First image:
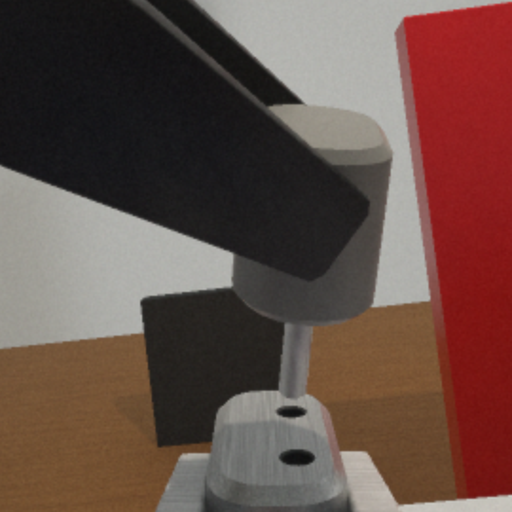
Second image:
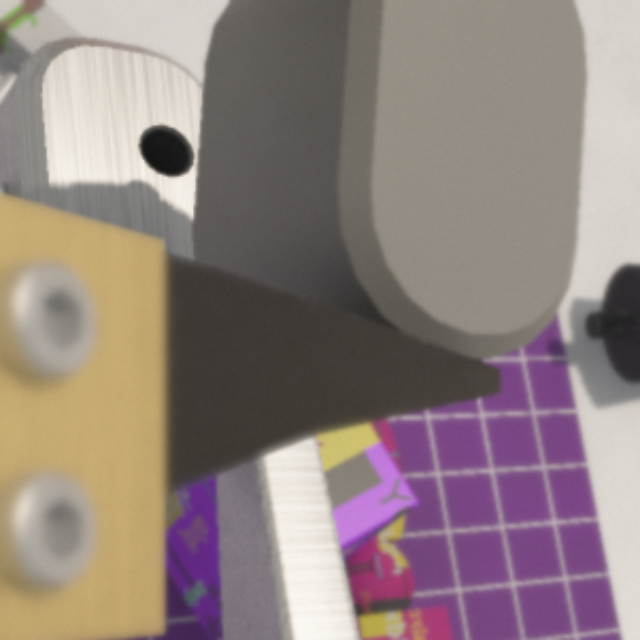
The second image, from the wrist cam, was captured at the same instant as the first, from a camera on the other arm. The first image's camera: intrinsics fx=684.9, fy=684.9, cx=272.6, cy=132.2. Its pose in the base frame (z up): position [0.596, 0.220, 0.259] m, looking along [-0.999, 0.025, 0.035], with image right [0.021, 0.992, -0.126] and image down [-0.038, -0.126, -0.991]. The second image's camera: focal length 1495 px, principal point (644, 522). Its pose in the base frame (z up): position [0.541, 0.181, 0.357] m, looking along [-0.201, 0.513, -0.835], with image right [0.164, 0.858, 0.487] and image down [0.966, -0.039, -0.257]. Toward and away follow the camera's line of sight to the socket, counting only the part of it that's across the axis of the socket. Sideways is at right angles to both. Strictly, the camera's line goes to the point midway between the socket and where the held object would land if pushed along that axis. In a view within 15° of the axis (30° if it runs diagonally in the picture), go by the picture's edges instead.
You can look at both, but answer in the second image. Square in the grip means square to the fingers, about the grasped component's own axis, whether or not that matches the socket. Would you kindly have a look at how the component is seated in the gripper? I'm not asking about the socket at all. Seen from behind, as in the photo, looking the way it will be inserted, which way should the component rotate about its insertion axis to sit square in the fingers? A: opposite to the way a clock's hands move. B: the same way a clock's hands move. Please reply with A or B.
A
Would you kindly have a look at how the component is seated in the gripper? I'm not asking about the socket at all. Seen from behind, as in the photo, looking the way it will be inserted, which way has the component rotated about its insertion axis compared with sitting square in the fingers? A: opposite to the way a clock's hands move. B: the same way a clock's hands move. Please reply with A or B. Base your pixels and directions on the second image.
B
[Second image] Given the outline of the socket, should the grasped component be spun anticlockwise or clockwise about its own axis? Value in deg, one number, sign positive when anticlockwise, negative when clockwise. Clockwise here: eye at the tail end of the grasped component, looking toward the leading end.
4
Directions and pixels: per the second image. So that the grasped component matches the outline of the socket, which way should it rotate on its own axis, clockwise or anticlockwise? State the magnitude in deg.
Anticlockwise, 4°
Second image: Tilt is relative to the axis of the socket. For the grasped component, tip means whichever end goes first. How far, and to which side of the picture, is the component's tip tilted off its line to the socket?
13° to the left
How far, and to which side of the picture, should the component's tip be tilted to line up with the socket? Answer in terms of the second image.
13° to the right
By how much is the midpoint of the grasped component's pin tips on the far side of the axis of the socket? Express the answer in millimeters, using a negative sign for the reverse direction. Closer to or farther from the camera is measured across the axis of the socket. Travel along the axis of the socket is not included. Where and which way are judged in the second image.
-2.1
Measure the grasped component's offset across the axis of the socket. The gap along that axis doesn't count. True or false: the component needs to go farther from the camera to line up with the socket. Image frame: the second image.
True
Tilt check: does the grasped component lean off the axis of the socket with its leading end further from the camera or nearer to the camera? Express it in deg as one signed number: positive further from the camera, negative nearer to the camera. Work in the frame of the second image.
7
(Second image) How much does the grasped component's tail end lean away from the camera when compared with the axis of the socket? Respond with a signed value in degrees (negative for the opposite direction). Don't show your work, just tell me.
-7
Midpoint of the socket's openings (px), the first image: (294, 432)
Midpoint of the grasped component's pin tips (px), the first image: (294, 361)
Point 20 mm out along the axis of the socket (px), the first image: (293, 319)
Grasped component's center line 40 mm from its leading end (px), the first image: (317, 137)
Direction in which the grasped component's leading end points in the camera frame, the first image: [-0.09, 0.97, 0.22]
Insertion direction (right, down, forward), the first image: [0.00, 1.00, -0.01]
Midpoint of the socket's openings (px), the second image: (175, 234)
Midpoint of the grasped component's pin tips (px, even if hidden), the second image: (225, 207)
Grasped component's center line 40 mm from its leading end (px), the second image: (467, 128)
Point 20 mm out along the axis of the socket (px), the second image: (249, 153)
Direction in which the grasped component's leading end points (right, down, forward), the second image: [-0.68, 0.00, 0.74]
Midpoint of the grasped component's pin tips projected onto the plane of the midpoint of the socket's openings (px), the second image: (176, 259)
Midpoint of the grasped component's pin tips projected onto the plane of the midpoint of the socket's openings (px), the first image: (294, 439)
